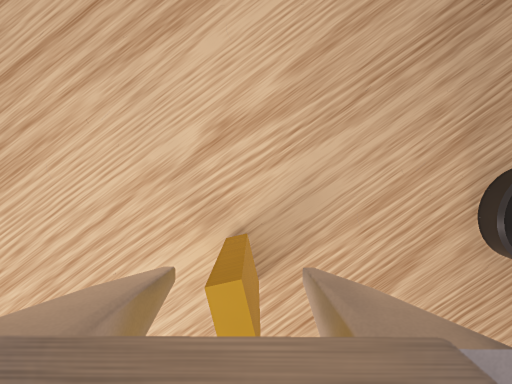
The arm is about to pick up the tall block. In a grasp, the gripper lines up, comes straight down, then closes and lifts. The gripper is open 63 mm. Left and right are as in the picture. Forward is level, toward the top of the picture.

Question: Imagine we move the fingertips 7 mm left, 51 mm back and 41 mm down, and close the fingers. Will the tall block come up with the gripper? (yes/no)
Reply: yes

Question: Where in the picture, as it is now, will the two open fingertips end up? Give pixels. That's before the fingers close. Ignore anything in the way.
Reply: (189, 317) and (279, 318)

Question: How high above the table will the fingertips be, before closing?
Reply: 60 mm
